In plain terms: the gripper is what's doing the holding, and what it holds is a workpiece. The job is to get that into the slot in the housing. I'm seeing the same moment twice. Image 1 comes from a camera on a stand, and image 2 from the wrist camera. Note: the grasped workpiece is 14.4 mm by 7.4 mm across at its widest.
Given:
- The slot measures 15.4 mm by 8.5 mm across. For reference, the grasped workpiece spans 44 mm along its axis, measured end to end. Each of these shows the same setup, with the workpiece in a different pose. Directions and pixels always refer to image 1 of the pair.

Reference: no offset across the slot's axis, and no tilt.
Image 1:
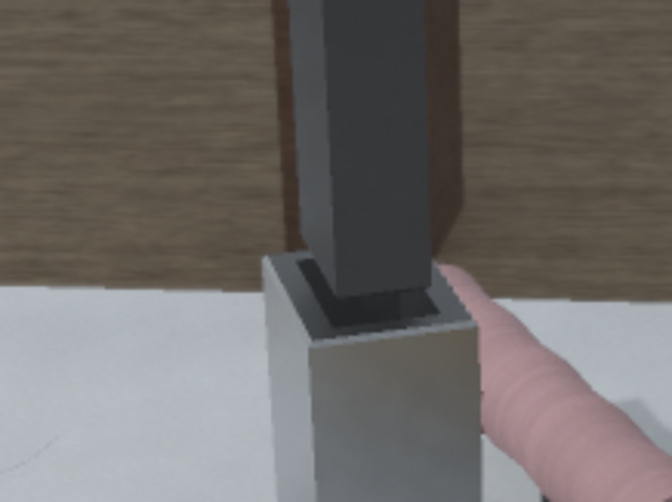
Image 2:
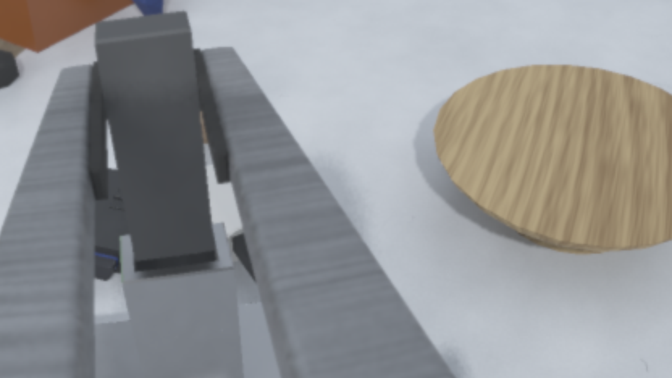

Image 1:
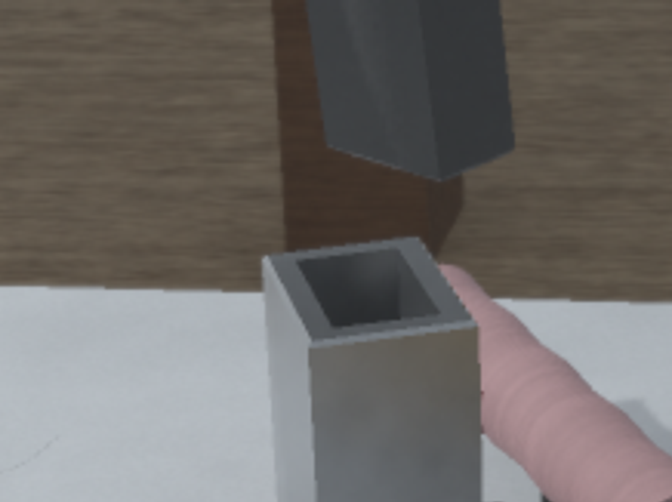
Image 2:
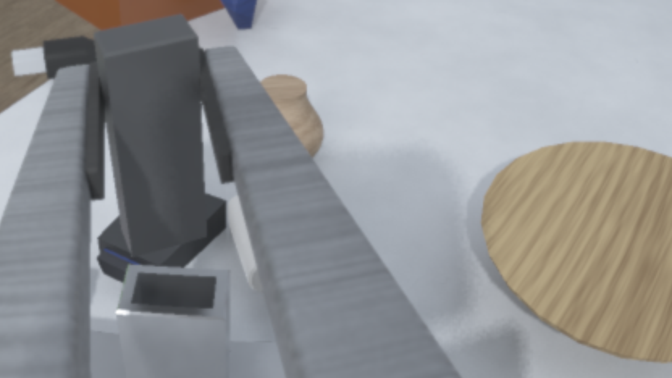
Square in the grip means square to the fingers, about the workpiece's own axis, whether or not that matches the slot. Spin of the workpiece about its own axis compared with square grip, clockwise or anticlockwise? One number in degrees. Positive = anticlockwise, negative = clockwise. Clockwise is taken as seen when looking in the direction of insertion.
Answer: 13
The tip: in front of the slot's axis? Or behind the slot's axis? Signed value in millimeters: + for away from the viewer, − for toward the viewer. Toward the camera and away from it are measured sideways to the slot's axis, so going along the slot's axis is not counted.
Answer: 3
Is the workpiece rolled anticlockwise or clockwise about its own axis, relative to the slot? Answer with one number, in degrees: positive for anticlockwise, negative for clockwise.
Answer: 25
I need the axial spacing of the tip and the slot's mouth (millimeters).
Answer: 10
